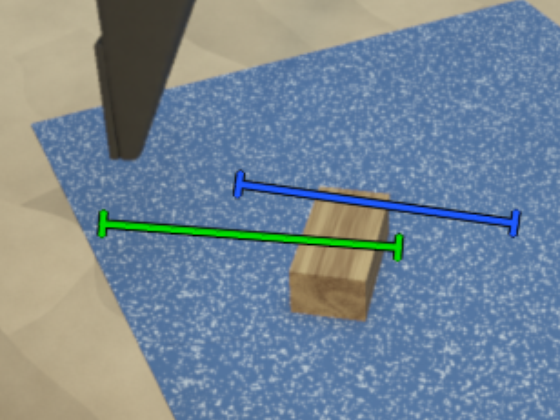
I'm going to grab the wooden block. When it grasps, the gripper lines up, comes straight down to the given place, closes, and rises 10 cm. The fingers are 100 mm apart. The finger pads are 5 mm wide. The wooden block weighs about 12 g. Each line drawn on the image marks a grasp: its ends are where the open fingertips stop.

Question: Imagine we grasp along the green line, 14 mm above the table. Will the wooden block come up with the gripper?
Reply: Yes
